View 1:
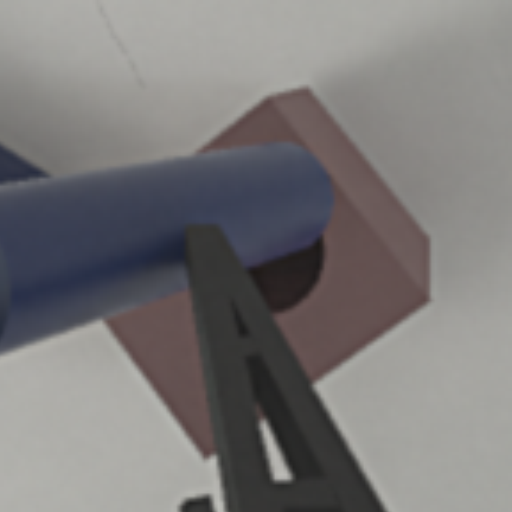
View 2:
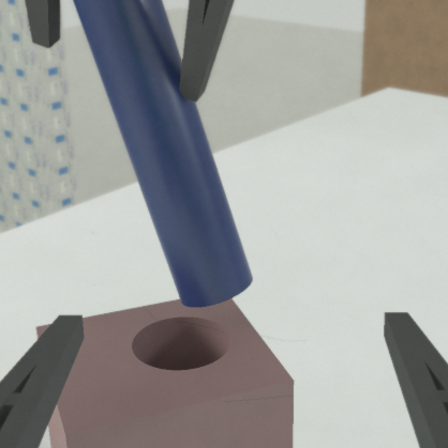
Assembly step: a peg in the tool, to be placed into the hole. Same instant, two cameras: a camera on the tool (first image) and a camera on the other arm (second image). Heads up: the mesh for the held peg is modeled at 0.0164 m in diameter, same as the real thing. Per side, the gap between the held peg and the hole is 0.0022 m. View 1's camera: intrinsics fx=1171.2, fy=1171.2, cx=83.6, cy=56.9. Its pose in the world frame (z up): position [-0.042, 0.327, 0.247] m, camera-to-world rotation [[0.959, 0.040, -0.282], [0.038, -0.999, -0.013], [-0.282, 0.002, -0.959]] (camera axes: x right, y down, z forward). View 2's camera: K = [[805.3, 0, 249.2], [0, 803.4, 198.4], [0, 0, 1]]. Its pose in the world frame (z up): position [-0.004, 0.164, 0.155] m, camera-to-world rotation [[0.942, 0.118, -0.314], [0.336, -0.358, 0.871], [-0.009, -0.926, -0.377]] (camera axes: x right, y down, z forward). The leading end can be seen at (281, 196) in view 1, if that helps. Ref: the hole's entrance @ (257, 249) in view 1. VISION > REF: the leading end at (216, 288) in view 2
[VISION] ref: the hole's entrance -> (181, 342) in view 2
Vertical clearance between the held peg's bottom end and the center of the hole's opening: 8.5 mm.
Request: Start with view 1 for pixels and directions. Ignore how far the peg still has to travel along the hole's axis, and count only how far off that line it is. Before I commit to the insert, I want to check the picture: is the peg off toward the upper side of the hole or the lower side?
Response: It's off toward the upper side in the picture.

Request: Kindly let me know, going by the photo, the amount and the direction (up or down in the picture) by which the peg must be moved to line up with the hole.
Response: Down, 9.6 mm

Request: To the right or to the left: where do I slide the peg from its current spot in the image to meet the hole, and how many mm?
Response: To the left, 4.7 mm

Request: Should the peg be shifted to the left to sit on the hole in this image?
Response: Yes

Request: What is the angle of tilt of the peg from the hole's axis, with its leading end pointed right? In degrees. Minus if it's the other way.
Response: +17

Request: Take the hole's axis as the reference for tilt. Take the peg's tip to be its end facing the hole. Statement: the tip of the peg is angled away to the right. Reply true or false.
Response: true
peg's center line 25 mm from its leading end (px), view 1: (202, 216)
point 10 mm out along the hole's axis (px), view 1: (248, 260)
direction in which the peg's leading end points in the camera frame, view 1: [0.55, -0.01, 0.83]
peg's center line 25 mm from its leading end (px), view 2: (180, 182)
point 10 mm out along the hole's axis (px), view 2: (179, 300)
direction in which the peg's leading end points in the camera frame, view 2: [0.29, 0.91, 0.28]
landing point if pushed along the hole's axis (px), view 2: (217, 322)
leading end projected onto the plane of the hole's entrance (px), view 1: (287, 189)
